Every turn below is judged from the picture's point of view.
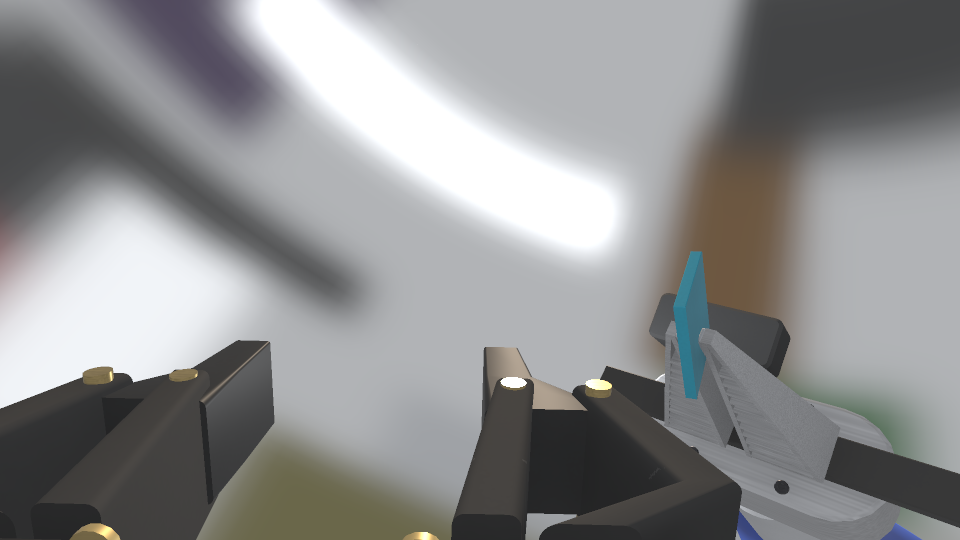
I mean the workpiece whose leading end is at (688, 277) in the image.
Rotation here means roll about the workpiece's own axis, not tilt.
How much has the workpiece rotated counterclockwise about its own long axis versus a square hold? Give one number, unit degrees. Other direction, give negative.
15
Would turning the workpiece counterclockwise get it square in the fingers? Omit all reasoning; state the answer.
No
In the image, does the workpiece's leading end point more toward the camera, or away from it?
Toward
